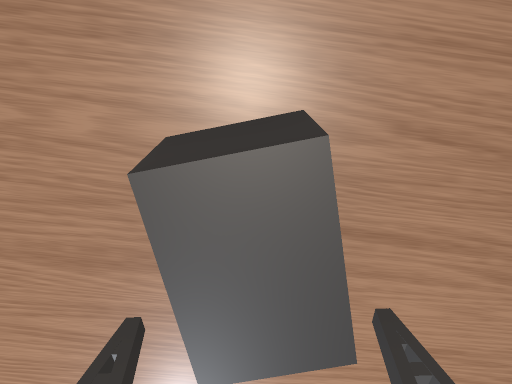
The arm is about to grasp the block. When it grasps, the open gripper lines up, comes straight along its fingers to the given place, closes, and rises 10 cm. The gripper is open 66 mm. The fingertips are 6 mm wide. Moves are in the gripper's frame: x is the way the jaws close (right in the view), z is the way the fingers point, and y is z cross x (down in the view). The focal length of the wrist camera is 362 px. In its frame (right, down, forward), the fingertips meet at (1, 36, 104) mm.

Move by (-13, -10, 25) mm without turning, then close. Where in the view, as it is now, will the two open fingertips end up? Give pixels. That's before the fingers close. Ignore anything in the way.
(113, 237) and (315, 230)

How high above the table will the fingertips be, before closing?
18 mm

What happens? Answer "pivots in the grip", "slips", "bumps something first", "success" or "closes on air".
bumps something first

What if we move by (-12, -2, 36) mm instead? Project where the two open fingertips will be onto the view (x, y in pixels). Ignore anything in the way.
(133, 235) and (314, 228)

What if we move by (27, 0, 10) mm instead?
(238, 292) and (451, 284)
